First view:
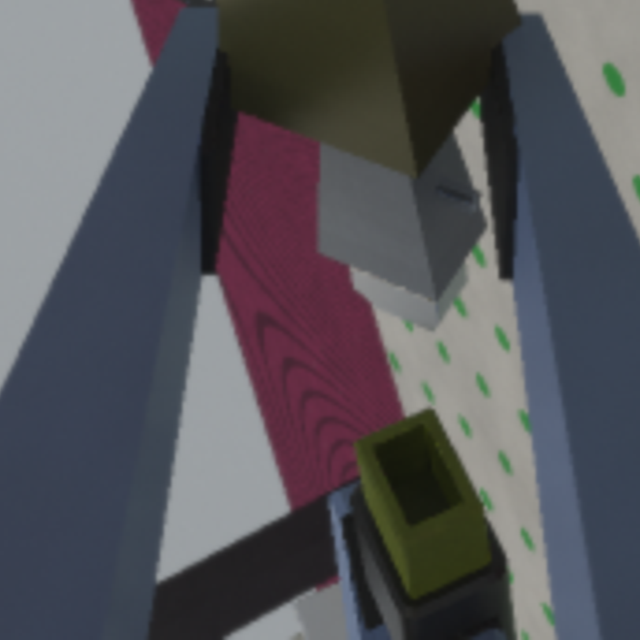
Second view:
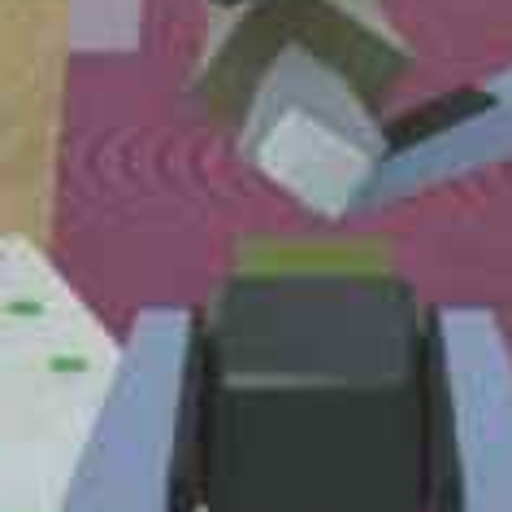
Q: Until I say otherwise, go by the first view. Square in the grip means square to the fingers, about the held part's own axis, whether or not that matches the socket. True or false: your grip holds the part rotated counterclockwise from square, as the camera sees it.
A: False
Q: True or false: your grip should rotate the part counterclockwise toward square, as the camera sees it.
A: True
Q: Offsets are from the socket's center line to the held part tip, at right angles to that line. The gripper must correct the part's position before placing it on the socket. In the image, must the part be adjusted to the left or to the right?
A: To the left
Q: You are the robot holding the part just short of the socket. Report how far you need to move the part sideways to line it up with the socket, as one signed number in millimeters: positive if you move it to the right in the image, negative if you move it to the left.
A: -2.1 mm
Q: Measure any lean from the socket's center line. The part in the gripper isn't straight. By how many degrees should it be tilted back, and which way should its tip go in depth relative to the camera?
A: 3°, tip away from the camera
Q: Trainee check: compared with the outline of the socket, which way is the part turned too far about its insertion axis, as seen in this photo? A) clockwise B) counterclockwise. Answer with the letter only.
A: B
